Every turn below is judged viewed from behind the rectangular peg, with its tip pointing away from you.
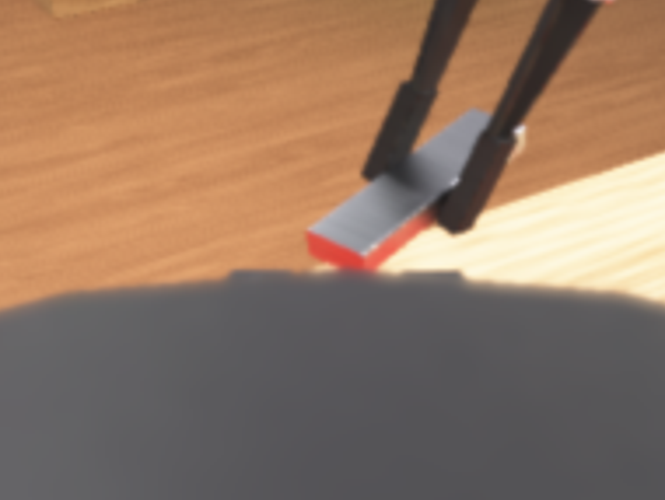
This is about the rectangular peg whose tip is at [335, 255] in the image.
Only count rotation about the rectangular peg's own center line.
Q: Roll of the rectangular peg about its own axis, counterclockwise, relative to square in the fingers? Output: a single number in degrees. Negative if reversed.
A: -13
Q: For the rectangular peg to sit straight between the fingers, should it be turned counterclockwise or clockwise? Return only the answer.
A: counterclockwise
